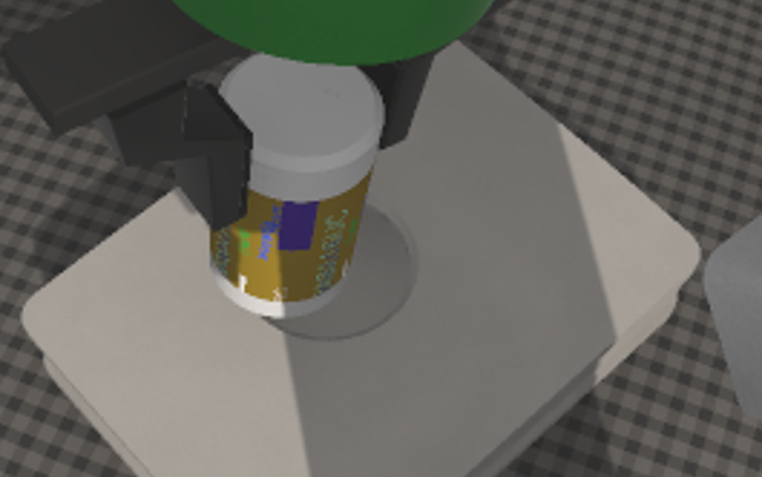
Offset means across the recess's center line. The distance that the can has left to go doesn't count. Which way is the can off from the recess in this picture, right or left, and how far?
Left, 12 mm

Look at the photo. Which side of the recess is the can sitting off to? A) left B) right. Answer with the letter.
A

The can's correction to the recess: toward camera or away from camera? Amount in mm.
Away from camera, 8 mm.

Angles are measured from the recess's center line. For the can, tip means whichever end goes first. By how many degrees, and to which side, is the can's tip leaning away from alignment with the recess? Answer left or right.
7 degrees, left

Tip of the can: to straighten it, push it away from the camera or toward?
Away

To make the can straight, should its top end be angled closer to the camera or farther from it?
It should be angled closer to the camera.

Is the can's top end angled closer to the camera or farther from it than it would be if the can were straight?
It's angled farther from the camera.
